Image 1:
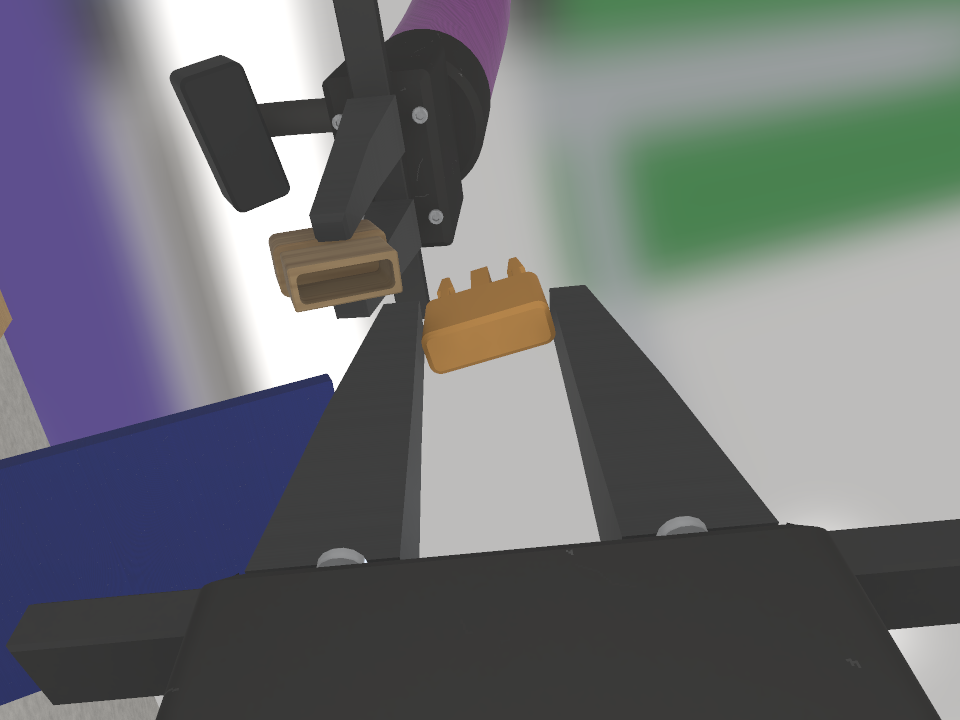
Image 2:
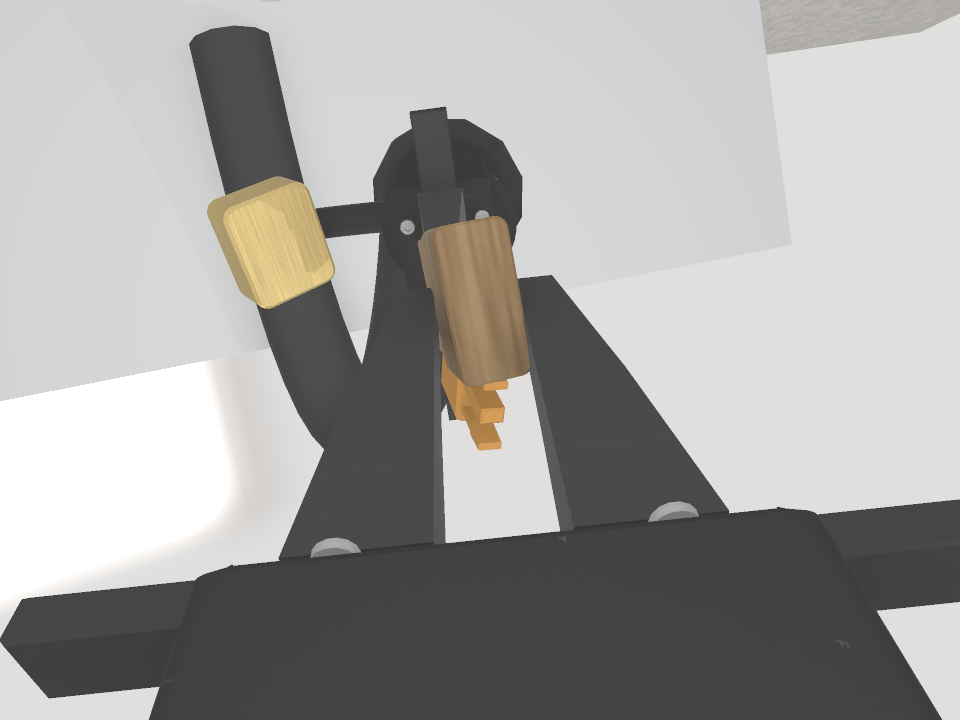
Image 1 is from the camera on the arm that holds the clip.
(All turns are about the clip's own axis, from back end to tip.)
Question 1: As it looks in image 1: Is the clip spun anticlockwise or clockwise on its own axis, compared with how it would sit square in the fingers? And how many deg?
11.7° anticlockwise
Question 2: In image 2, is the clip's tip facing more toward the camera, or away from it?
Toward
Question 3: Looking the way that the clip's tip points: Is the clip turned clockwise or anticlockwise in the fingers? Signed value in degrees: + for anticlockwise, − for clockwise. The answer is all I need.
11.7
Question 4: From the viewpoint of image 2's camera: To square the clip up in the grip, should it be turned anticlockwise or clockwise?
Anticlockwise
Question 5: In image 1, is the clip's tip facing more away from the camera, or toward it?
Away
